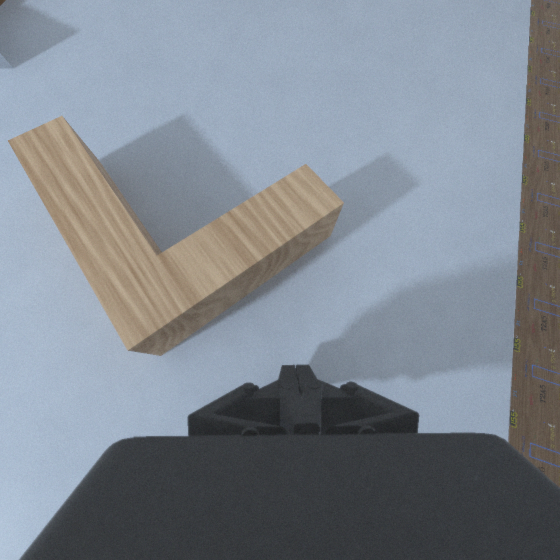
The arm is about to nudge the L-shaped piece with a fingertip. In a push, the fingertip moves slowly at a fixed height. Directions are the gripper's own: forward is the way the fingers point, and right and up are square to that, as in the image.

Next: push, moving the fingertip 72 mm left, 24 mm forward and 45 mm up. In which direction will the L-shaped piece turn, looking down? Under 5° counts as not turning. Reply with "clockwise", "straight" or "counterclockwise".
clockwise

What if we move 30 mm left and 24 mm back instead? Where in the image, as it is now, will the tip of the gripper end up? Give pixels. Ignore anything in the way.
(222, 414)
